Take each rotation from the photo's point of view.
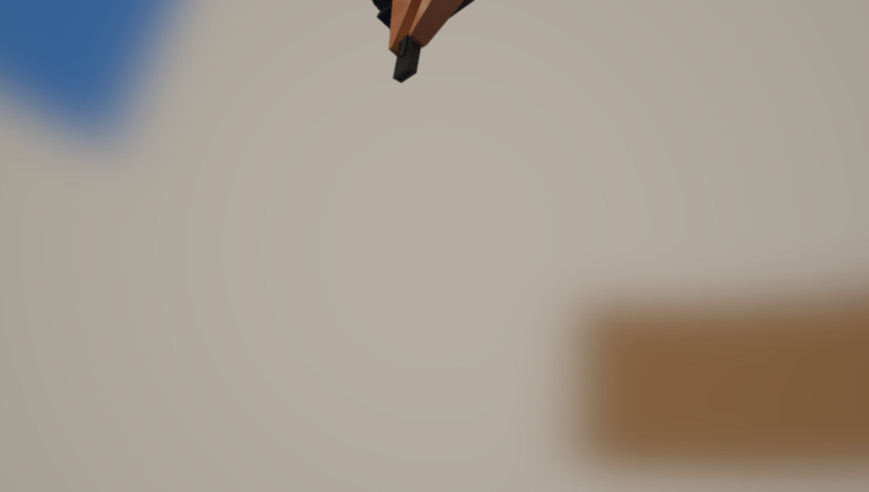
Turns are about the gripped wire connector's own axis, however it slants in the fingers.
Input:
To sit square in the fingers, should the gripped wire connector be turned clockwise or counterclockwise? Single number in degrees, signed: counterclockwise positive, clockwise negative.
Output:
0
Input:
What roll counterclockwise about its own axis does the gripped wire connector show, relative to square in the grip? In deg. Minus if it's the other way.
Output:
0
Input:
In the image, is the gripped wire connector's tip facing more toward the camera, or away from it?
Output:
Toward
